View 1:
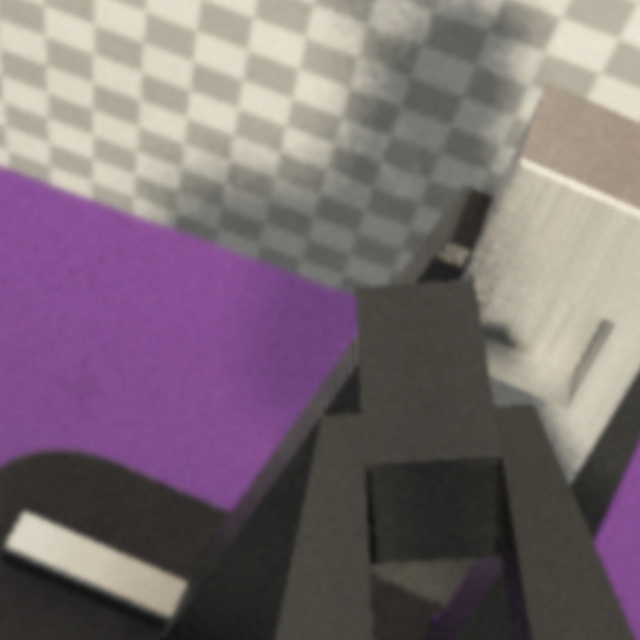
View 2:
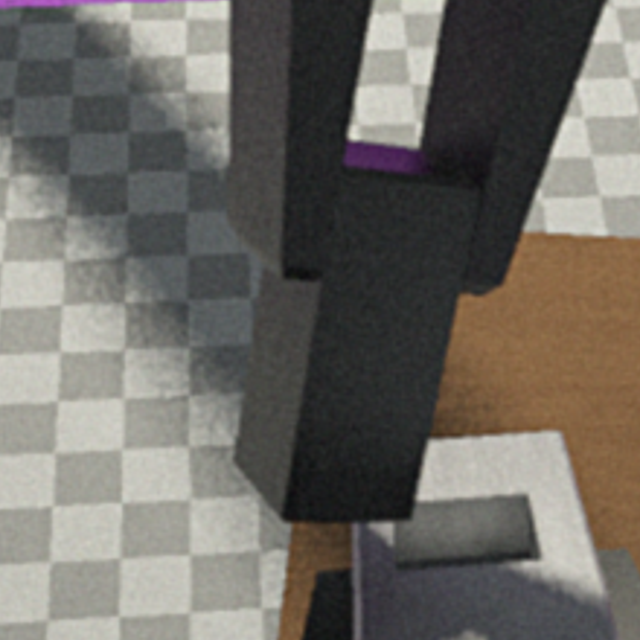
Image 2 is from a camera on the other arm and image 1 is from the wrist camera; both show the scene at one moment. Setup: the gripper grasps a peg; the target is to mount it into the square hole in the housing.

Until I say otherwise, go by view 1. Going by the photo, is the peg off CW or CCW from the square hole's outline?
It's off 22° CCW.
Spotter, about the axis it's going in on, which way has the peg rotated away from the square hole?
Counterclockwise
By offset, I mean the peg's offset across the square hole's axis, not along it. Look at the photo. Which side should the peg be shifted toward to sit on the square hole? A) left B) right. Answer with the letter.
B
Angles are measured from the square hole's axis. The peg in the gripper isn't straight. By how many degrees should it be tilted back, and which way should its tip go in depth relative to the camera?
4°, tip toward the camera
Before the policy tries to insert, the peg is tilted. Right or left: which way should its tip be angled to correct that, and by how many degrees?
Right, 16 degrees
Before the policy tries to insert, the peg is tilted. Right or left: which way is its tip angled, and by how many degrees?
Left, 16 degrees
